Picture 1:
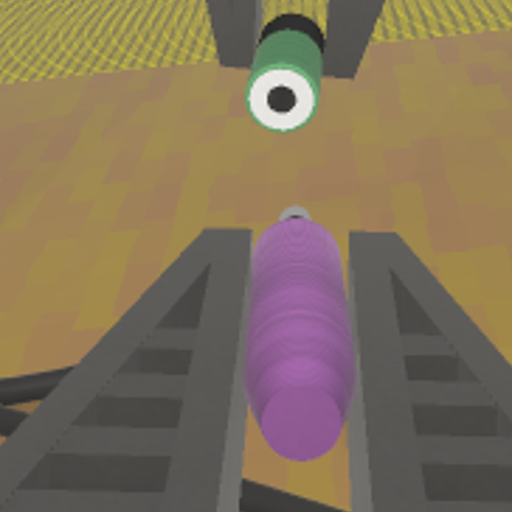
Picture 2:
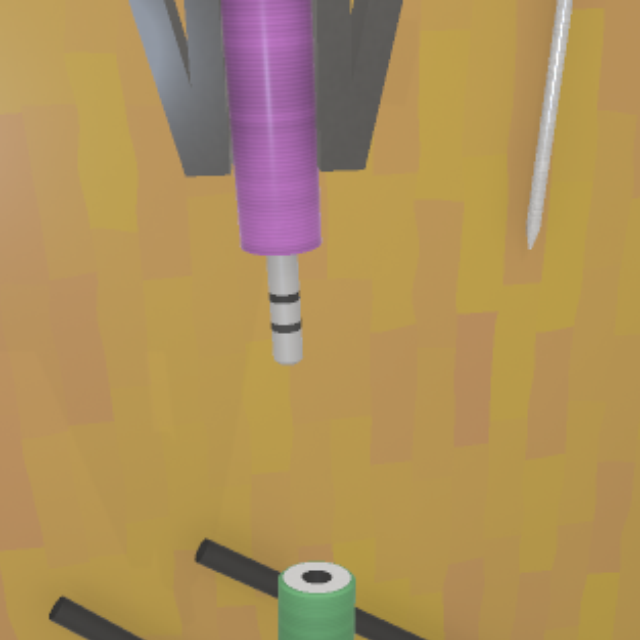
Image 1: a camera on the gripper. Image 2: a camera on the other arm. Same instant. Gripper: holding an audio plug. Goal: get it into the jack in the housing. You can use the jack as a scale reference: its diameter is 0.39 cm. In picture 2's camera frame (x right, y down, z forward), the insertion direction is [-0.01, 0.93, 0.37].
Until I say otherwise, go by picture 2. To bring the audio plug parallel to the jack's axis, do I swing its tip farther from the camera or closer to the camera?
Closer

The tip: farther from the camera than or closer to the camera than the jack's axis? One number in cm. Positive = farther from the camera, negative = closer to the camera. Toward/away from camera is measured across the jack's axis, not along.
0.4

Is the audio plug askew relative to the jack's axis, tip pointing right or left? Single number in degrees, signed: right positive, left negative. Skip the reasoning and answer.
3

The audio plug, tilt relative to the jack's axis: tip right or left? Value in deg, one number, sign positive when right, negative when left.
3

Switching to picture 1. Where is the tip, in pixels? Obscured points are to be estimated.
[295, 219]

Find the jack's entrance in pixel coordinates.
[281, 99]

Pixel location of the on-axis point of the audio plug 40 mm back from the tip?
[299, 368]

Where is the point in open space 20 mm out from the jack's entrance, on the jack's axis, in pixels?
[270, 160]

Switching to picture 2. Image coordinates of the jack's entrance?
[316, 577]

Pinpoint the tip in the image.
[288, 361]

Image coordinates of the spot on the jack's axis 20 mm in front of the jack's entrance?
[318, 424]

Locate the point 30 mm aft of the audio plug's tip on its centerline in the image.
[271, 88]

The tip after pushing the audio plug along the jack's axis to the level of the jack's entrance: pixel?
[288, 562]

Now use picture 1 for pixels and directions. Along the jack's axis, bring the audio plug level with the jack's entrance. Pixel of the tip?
[306, 130]
